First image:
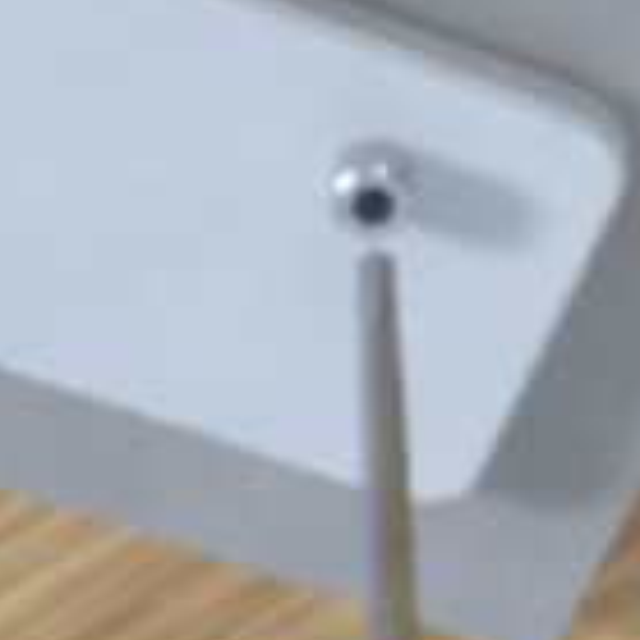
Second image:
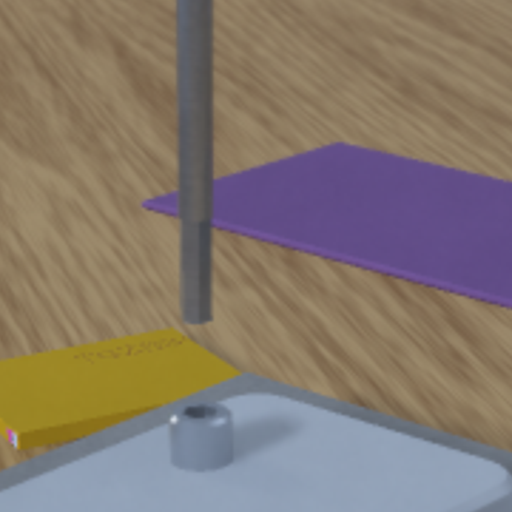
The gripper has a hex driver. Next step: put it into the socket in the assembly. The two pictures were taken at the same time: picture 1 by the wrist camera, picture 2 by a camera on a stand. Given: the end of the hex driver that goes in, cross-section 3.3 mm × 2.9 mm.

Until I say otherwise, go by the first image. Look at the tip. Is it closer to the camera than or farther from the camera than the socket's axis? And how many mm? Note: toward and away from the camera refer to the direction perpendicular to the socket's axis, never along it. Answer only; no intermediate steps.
Closer, 0.1 mm

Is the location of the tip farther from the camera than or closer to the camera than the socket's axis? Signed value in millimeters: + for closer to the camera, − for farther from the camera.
0.1

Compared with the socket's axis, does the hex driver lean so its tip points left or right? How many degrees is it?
Left, 1°

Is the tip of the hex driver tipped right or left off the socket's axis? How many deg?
Left, 1°

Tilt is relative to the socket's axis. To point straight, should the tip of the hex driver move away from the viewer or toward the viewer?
away

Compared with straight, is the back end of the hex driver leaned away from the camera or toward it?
Away from the camera
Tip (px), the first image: [375, 266]
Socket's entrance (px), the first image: [373, 206]
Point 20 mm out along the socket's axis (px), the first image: [377, 342]
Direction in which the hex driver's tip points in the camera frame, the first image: [-0.05, -0.67, 0.74]
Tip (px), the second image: [196, 319]
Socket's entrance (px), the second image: [200, 411]
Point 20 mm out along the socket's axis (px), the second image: [192, 208]
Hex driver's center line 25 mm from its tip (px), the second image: [194, 51]
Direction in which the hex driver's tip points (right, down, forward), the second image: [-0.02, 0.86, 0.51]
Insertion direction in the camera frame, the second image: [0.01, 0.86, 0.51]
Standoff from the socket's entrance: 9.3 mm
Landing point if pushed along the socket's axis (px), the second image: [199, 411]
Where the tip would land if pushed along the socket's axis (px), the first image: [373, 205]

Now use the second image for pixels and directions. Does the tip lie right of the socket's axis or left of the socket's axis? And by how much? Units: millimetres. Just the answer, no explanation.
Left, 0.1 mm
